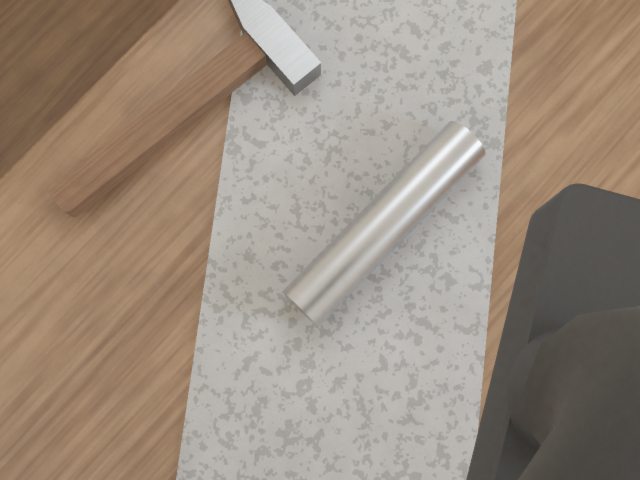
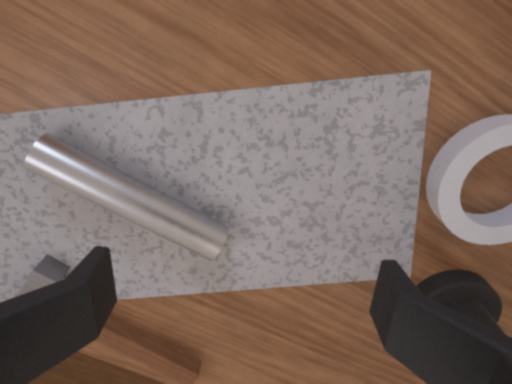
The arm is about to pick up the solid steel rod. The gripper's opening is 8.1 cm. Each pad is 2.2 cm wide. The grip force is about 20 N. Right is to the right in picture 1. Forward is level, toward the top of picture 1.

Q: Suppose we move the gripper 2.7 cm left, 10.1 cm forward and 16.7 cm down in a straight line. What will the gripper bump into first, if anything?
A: Nothing
